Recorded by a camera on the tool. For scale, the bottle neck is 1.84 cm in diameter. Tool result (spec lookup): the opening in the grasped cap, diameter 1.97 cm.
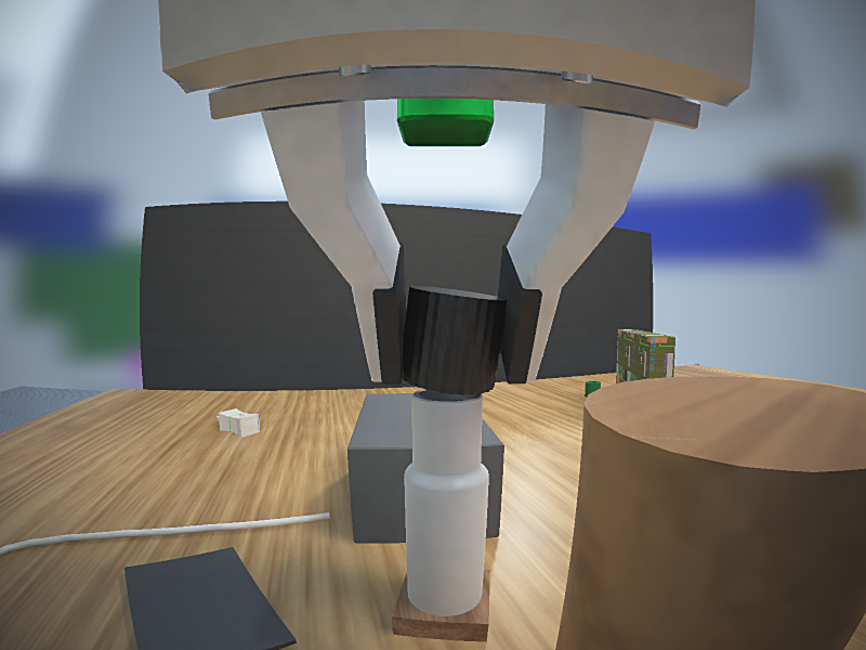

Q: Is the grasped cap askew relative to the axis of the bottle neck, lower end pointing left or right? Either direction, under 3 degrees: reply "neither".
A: Left

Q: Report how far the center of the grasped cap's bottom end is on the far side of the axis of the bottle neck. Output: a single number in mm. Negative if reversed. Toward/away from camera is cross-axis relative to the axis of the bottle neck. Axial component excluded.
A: 2

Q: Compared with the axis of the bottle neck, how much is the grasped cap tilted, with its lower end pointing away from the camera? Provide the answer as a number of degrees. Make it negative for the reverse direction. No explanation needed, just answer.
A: 6

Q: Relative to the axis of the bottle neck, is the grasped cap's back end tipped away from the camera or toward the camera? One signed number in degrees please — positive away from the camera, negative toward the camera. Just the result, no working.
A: -6

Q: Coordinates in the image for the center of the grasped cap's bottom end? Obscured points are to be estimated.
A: (446, 379)

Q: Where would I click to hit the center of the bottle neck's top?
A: (447, 393)

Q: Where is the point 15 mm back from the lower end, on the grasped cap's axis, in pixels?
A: (454, 323)

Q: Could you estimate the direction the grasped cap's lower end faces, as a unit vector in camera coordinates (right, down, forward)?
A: [-0.13, 0.98, 0.14]

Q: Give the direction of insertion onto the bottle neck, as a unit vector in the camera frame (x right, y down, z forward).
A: [0.00, 1.00, 0.03]

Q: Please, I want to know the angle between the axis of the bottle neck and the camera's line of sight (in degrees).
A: 78

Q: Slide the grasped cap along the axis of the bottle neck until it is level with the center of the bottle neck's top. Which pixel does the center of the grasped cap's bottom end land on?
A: (446, 392)
